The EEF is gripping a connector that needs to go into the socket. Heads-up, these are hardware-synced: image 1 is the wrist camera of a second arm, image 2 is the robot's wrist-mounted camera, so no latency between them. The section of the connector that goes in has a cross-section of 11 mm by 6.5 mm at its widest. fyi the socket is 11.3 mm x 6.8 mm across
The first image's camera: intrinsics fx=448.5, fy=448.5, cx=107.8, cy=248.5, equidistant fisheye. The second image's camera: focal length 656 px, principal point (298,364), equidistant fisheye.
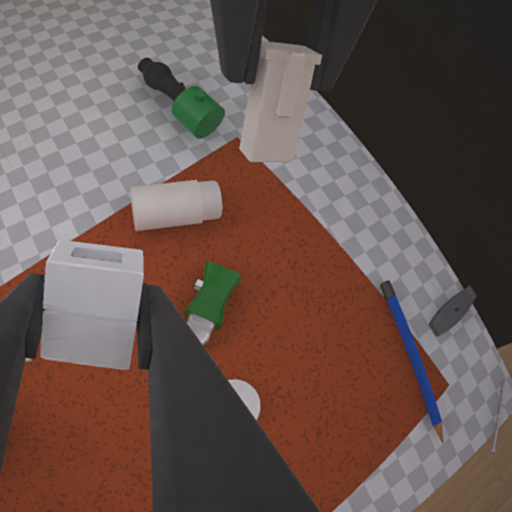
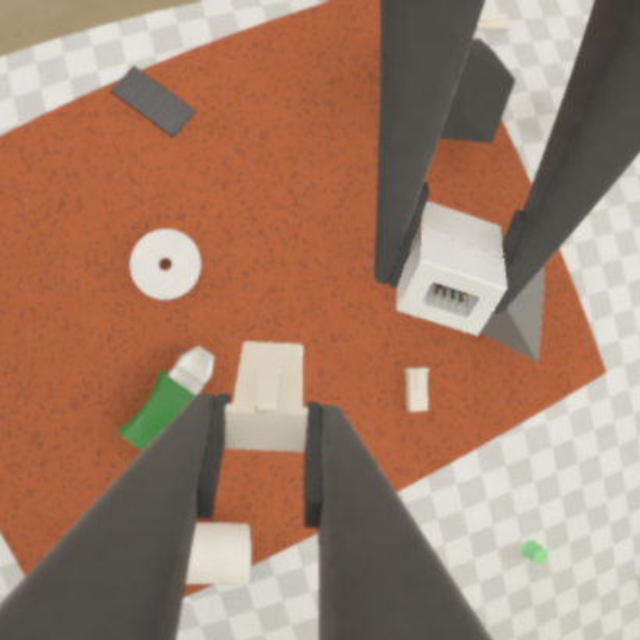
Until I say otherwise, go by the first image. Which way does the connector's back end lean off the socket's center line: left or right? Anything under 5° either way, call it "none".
none
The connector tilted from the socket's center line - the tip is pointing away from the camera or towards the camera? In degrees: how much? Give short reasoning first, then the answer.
If it were straight, the connector would be seen about 87° from end-on
It's seen about 65° from end-on
Its back end leans 87 - 65 = 22° towards the camera, so its tip points away from the camera
Answer: Away, 22°
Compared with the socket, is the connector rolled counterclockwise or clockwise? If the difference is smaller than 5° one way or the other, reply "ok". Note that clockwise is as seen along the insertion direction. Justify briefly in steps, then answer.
Across its tip, its midline runs from (243,155) to (287,155)
Matched to the socket, that would run from (242,153) to (289,158)
So it's rolled about 13° counterclockwise
Answer: Counterclockwise
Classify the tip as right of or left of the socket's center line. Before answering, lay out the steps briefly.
Tip at (266,155), socket at (98,254)
Gap along the axis ≈ 26.0 mm
Pushed straight in, it lands at (245,266)
Its miss has a component of 148.2 px right
Scale that way ≈ 4.47 px/mm
Offset = 148.2 / 4.47 = 33.2 mm
Answer: Right
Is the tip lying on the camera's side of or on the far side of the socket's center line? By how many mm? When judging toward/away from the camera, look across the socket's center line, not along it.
Far side, 8.8 mm
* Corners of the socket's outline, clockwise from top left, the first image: (74,246), (124,253), (123,263), (70,256)
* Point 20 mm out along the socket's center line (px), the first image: (108,163)
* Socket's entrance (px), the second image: (450,300)
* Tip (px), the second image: (272,357)
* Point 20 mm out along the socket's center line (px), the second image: (450,368)
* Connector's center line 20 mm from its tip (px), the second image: (267,415)
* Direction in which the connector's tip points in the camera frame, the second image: [0.01, -0.47, 0.88]
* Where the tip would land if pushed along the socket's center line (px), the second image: (295,269)
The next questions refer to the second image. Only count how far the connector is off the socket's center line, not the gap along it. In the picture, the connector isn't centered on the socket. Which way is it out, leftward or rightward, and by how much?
Leftward, 34.2 mm
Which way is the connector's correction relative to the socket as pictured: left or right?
Right
